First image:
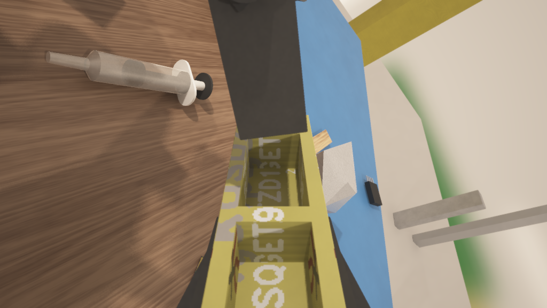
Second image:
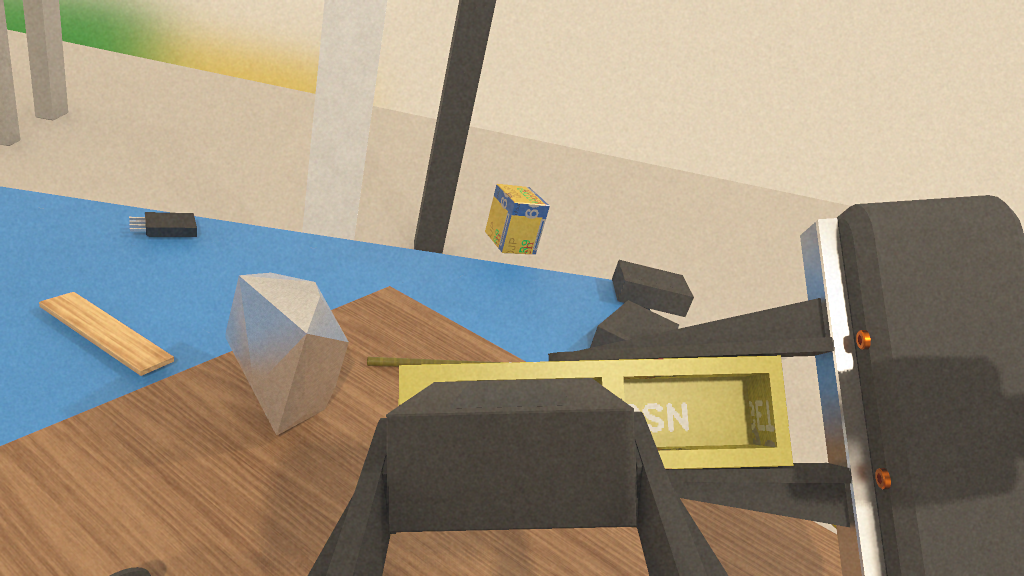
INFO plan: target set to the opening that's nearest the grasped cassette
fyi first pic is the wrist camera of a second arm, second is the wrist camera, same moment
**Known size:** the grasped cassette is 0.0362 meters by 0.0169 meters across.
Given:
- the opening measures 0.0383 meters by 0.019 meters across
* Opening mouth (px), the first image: [273, 164]
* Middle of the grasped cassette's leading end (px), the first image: [273, 105]
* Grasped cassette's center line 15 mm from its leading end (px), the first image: [266, 55]
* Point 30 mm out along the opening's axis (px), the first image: [273, 71]
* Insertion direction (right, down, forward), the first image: [0.00, 0.83, 0.56]
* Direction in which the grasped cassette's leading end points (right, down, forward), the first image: [0.14, 0.83, 0.54]
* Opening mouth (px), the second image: [529, 416]
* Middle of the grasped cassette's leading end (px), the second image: [513, 417]
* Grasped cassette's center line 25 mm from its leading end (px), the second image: [512, 437]
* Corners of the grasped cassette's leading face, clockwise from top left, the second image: [434, 381], [591, 377], [594, 452], [435, 456]
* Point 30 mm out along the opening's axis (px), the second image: [534, 417]
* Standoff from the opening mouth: 18 mm
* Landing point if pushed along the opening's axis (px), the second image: [513, 416]
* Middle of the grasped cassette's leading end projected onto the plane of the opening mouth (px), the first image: [273, 156]

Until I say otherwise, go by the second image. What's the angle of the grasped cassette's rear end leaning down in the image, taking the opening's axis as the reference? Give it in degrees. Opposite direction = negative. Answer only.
+8
